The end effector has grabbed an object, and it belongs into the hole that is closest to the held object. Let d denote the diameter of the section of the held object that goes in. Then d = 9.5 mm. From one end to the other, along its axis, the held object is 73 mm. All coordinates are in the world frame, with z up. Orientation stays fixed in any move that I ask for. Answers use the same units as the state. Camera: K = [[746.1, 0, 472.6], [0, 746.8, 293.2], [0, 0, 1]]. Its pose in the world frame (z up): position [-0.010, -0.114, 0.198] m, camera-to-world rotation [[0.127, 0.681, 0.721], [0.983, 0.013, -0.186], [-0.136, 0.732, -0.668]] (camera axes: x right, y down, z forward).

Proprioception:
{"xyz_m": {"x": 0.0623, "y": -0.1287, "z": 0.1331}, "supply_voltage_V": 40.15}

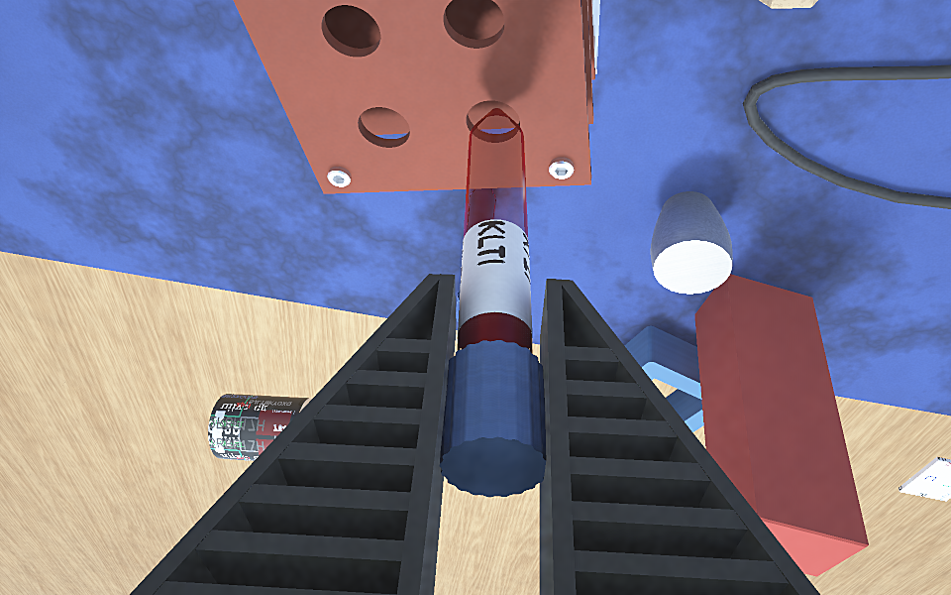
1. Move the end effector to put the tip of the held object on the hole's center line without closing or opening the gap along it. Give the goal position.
{"x": 0.0662, "y": -0.1301, "z": 0.1326}
